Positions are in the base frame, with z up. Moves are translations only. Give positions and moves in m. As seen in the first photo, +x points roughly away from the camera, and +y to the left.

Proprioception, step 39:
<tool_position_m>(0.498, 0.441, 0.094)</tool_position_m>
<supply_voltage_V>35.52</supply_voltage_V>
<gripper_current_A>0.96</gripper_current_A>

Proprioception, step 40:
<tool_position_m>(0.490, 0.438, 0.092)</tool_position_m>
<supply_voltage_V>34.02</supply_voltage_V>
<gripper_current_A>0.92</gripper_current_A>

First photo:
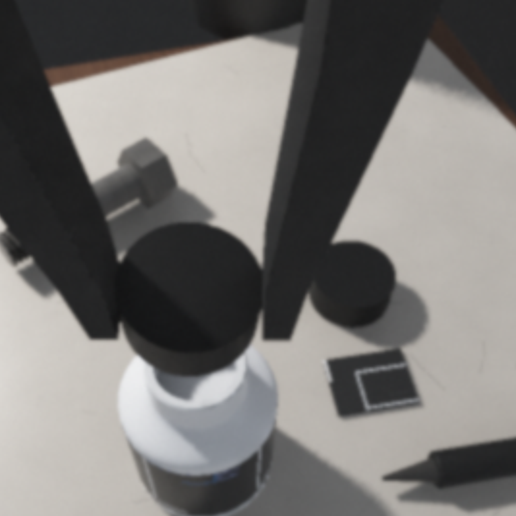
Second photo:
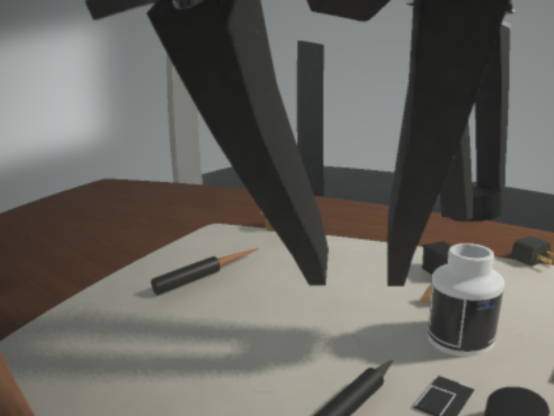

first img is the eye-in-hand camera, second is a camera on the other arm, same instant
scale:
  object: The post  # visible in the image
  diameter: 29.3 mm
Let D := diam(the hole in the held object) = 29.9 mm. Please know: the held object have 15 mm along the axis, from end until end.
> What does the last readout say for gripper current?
0.92 A
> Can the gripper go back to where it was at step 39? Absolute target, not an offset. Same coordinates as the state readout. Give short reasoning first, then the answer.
Now at (0.490, 0.438, 0.092)
Move by (0.008, 0.003, 0.002)
x: 0.490 + 0.008 = 0.498
y: 0.438 + 0.003 = 0.441
z: 0.092 + 0.002 = 0.094
So: (0.498, 0.441, 0.094)
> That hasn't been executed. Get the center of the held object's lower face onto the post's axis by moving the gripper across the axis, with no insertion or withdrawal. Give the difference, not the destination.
(0.000, 0.000, 0.000)
